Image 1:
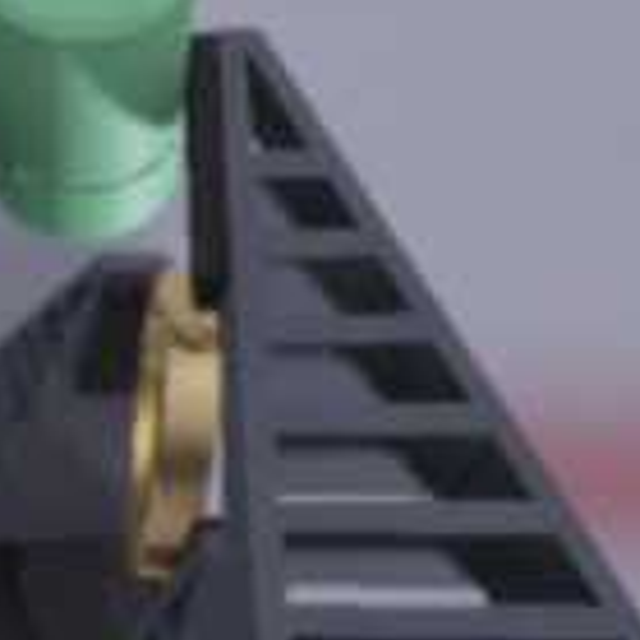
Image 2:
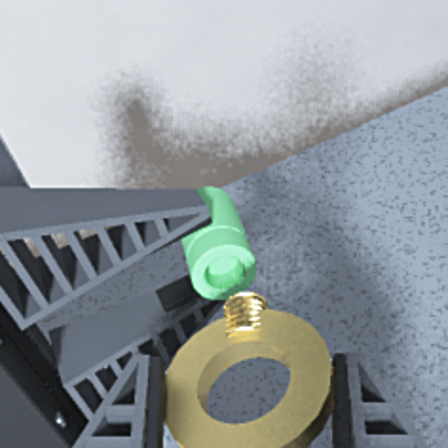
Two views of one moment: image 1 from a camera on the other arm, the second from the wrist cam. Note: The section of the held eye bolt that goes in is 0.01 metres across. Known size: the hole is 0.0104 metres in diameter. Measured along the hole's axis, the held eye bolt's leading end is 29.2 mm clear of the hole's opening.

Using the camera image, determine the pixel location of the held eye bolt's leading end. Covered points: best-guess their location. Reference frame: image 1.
(200, 294)

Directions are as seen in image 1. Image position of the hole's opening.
(80, 162)

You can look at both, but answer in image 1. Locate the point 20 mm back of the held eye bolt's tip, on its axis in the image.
(172, 411)

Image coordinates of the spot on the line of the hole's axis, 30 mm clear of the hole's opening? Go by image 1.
(78, 320)

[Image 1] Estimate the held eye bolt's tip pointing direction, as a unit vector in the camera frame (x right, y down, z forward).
[0.05, -0.71, -0.70]

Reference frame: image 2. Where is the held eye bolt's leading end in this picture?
(246, 305)

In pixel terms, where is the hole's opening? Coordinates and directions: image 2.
(224, 274)

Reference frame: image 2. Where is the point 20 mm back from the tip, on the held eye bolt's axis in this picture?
(246, 381)

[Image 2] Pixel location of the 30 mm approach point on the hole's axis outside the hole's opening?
(248, 352)

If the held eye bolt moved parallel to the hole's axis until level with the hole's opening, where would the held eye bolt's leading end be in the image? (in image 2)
(221, 230)

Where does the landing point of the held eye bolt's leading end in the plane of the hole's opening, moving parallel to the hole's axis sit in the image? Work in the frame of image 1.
(222, 135)

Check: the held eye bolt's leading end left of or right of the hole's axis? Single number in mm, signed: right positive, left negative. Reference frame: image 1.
13

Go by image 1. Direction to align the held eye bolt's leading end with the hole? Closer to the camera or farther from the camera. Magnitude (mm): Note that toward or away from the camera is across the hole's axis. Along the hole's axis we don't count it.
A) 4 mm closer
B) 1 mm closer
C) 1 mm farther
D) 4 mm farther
A

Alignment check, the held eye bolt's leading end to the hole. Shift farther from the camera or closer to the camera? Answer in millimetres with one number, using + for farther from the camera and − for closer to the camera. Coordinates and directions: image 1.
-4

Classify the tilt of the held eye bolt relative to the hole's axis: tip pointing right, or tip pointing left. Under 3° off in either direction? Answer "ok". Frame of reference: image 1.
right

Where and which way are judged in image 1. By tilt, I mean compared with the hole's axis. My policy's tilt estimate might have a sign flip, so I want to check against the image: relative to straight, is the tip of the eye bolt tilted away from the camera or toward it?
The tip is tilted away from the camera.

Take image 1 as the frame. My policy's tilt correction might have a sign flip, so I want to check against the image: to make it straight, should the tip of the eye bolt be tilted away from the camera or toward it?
The tip should be tilted toward the camera.

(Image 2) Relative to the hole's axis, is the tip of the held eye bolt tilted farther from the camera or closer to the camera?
closer

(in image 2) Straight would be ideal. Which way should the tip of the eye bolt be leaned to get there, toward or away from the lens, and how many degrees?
Away from the lens, 6°
